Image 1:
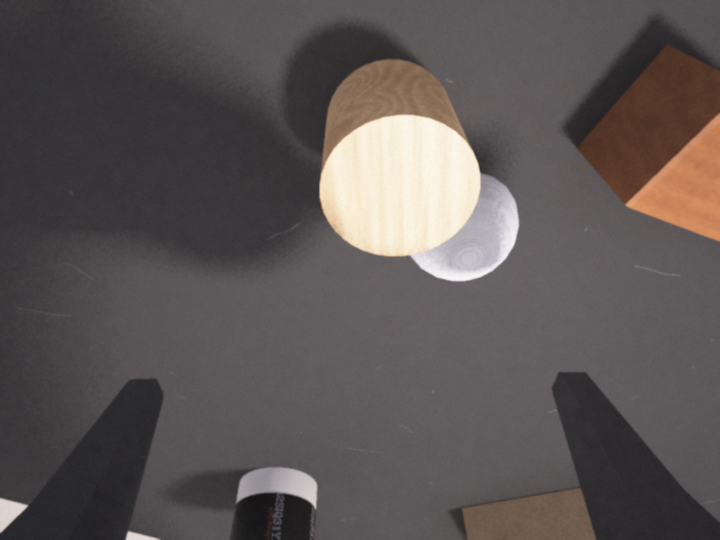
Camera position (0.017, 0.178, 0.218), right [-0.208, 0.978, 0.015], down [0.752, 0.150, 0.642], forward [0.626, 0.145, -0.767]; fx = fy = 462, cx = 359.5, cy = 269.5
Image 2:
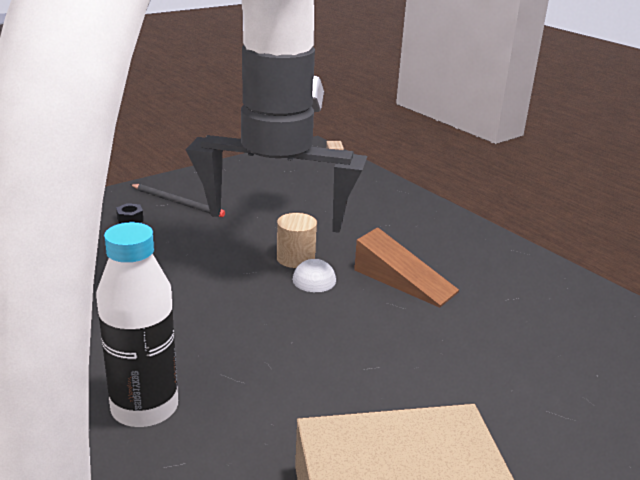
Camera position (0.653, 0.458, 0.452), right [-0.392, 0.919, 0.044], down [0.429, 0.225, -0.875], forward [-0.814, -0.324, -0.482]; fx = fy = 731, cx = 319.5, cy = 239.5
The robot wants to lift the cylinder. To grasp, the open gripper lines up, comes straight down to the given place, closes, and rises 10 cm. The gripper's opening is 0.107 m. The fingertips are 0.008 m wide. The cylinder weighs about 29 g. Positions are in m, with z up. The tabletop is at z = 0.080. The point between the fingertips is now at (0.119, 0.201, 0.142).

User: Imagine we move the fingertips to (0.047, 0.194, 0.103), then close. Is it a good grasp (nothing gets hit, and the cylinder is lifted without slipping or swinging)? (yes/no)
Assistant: no

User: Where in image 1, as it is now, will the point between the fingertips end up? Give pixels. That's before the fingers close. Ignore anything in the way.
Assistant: (391, 62)

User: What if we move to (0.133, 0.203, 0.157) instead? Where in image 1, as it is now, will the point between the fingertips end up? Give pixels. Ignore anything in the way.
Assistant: (359, 464)

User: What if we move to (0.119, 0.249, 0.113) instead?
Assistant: (499, 328)

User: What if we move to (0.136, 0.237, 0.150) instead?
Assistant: (468, 454)

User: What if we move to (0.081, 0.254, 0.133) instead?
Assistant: (599, 288)

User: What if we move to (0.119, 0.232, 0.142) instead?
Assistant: (467, 395)

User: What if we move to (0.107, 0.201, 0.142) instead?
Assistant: (367, 354)

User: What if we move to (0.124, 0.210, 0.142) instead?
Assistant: (388, 399)
